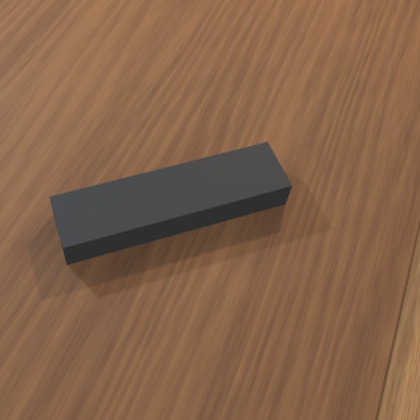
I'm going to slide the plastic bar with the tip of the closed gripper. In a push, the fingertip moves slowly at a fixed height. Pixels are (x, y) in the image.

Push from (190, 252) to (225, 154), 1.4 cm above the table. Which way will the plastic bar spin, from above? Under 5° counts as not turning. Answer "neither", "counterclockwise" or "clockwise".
counterclockwise
